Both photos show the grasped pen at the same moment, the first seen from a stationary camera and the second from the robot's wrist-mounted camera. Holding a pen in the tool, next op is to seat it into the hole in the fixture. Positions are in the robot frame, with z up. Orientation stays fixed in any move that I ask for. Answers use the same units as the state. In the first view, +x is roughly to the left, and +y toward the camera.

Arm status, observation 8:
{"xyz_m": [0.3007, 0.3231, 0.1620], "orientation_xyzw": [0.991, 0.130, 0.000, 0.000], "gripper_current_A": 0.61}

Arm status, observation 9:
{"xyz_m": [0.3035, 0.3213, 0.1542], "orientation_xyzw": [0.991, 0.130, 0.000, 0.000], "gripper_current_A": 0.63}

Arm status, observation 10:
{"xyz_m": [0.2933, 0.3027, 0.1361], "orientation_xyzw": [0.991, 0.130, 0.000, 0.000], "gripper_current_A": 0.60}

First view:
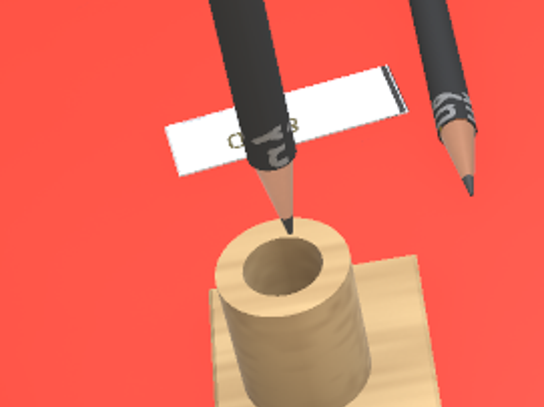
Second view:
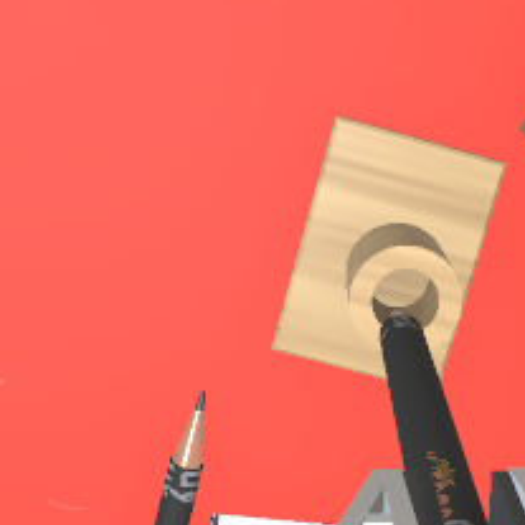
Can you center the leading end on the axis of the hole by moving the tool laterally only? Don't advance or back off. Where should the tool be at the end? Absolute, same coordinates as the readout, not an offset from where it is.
[0.2956, 0.3037, 0.1361]
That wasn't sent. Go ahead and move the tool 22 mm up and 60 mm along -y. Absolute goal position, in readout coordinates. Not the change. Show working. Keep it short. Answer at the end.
Now at [0.2933, 0.3027, 0.1361]
Move by [0.0000, -0.0600, 0.0220]
x: 0.2933 + 0.0000 = 0.2933
y: 0.3027 - 0.0600 = 0.2427
z: 0.1361 + 0.0220 = 0.1581
=> [0.2933, 0.2427, 0.1581]
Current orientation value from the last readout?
[0.991, 0.130, 0.000, 0.000]
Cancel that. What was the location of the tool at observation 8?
[0.3007, 0.3231, 0.1620]
